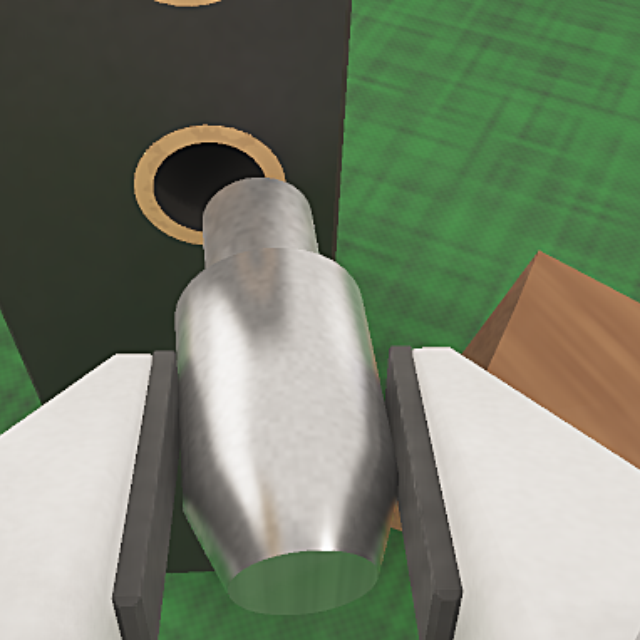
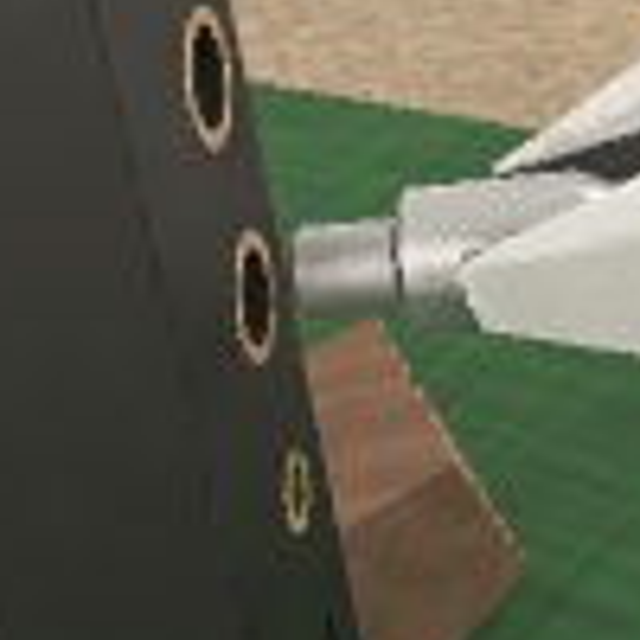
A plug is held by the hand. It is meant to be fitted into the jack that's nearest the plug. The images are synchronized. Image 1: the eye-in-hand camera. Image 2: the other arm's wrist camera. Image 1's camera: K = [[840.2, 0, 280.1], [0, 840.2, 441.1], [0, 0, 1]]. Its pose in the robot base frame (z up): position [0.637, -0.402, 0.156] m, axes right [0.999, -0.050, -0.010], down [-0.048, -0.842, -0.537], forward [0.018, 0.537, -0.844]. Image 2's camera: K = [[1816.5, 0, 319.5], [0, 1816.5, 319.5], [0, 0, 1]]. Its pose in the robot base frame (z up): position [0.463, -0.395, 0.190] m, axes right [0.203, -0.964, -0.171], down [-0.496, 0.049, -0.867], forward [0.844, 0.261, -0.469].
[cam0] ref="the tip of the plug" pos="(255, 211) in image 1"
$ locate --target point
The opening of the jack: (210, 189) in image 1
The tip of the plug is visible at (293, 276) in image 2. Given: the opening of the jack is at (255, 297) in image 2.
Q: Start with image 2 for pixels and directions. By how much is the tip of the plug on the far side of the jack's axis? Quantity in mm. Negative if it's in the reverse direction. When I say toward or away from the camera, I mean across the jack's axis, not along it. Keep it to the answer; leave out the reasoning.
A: 4
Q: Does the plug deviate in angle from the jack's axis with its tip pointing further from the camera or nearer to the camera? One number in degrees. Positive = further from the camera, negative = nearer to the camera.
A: -2
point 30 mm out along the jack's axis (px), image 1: (212, 444)
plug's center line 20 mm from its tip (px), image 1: (276, 371)
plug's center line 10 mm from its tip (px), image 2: (379, 267)
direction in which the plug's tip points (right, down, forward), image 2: [-0.97, 0.10, 0.23]
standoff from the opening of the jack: 3 mm
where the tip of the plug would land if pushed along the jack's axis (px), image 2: (264, 278)
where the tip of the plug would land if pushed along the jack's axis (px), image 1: (254, 187)
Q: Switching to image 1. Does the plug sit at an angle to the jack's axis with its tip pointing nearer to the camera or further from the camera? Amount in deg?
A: 2° further
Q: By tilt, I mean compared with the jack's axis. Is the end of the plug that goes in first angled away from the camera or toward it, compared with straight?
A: away
